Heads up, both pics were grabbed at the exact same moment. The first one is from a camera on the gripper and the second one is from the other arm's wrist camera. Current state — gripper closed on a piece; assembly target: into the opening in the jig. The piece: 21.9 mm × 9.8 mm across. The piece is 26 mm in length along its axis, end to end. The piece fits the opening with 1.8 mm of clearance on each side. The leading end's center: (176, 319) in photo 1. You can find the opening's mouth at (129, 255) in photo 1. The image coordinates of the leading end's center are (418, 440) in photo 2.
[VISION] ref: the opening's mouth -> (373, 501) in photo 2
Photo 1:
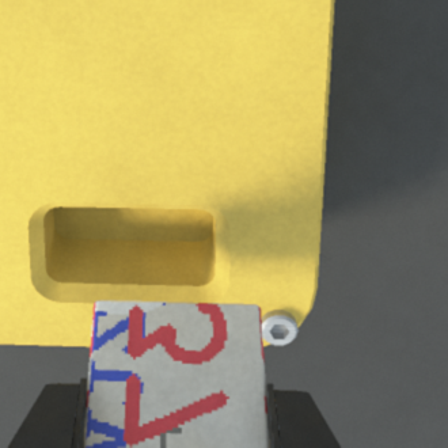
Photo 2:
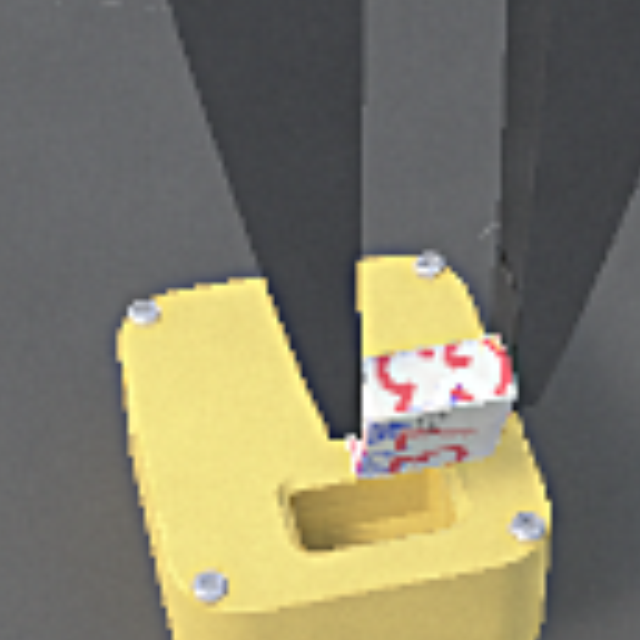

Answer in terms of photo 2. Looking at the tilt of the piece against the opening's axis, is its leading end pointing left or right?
Left
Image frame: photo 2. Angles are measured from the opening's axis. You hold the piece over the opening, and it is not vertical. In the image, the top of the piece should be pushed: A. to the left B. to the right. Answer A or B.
A
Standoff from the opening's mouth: 13 mm
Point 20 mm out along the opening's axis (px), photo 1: (121, 349)
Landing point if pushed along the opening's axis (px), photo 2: (416, 495)
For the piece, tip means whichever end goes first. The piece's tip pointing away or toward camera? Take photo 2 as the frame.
away
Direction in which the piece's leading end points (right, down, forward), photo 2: [-0.14, 0.36, 0.92]
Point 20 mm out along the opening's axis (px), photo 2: (373, 414)
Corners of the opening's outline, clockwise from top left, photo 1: (41, 214), (217, 217), (215, 295), (44, 290)
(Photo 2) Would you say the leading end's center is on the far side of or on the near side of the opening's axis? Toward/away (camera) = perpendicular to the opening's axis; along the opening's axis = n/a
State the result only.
Far side
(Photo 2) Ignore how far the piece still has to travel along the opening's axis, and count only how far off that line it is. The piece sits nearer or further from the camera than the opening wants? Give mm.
Further, 1 mm.
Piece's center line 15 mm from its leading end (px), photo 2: (429, 403)
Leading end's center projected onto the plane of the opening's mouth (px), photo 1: (177, 259)
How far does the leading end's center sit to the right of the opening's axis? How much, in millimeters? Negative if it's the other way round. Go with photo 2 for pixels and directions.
7
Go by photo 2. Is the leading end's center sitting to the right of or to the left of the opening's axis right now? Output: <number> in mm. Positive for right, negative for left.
7
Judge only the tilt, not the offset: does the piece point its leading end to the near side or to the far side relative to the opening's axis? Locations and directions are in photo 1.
Near side
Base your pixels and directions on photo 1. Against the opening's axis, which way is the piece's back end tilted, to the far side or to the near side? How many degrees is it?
Far side, 22°
